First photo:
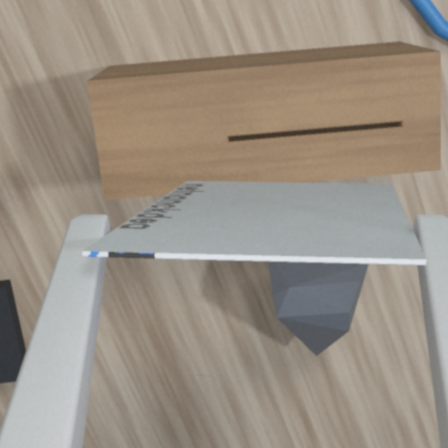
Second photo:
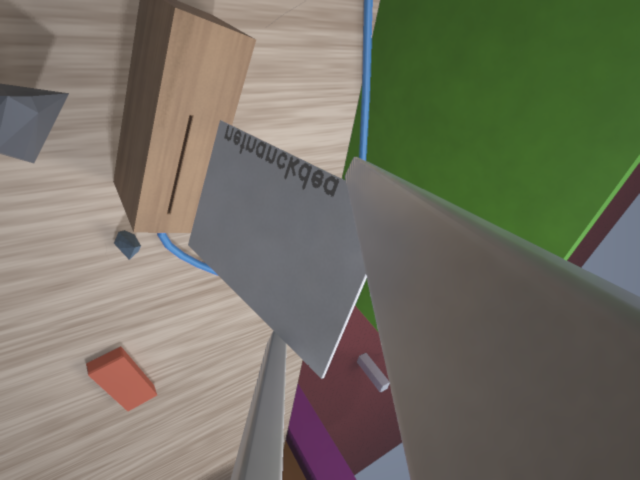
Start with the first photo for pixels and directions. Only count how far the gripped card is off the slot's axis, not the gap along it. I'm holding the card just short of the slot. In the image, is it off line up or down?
down

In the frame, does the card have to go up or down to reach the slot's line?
It has to go up in the frame.

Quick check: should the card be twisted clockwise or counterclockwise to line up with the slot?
counterclockwise

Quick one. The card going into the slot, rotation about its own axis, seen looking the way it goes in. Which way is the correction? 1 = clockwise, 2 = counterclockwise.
2

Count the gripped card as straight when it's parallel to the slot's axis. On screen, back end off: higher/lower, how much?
Higher, 5°

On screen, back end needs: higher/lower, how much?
Lower, 5°

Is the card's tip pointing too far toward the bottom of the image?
Yes

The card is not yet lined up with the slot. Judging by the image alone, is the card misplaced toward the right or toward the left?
Toward the left

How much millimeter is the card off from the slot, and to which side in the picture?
12.4 mm to the left

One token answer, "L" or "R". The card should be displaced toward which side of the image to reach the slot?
R

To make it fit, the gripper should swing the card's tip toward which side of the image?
Left
